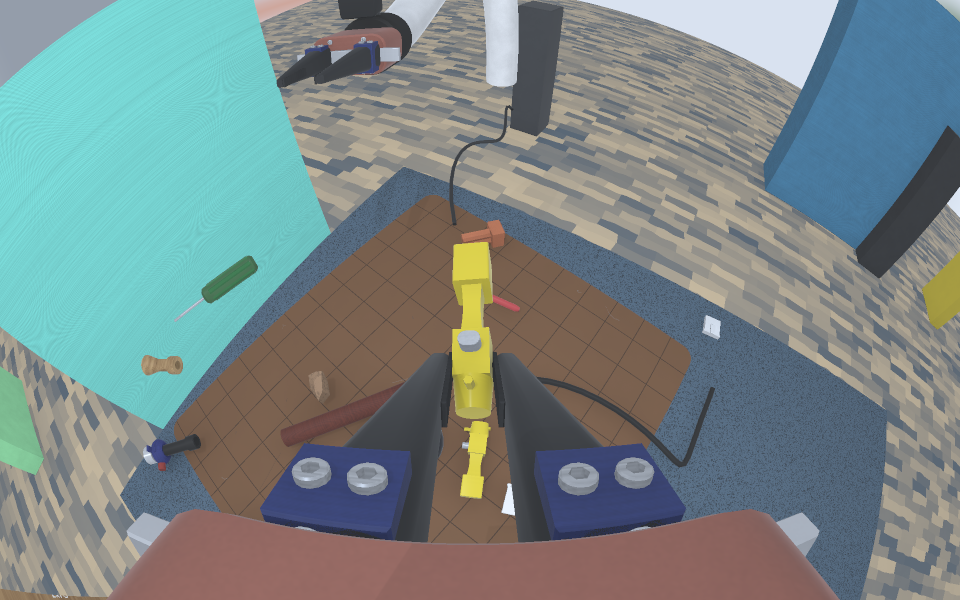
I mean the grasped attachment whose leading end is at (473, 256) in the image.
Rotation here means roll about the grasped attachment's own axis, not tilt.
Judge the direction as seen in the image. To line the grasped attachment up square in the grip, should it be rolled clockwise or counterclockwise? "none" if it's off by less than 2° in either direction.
clockwise
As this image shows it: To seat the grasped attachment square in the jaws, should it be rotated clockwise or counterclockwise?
clockwise
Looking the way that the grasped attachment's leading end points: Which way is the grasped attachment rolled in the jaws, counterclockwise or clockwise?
counterclockwise
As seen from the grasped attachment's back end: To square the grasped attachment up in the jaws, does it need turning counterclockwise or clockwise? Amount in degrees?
clockwise, 7°
